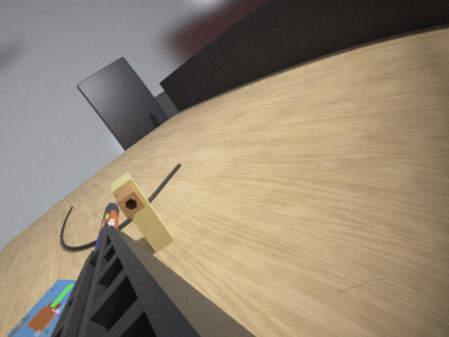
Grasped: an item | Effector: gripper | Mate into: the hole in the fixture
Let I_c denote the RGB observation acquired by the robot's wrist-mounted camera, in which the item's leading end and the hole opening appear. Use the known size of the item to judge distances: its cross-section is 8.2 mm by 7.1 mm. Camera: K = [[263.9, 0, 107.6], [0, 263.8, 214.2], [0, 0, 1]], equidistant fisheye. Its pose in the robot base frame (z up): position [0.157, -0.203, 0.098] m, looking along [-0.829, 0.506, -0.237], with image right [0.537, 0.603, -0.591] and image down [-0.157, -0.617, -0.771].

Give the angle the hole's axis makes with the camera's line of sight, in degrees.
16
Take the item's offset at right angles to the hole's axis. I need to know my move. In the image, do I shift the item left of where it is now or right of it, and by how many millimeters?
Right of it, 12 mm
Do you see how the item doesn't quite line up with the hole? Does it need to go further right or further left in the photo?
It needs to go further right.
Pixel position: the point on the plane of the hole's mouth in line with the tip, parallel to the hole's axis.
(112, 202)
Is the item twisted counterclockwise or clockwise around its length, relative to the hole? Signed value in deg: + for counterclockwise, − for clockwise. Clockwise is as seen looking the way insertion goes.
+20
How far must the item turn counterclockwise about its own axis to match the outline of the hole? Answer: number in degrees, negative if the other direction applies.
-20
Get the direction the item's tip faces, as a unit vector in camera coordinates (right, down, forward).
[0.06, -0.26, 0.96]
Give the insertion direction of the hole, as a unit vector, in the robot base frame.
[-0.75, 0.66, 0.00]
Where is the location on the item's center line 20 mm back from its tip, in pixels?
(110, 218)
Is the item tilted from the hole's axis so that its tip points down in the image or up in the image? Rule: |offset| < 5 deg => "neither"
neither
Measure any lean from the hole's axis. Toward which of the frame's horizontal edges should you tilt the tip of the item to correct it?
Toward the top edge
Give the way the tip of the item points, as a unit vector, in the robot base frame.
[-0.73, 0.68, -0.06]
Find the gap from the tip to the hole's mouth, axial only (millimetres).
14
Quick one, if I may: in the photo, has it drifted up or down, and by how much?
Up, 1 mm
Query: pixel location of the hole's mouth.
(131, 204)
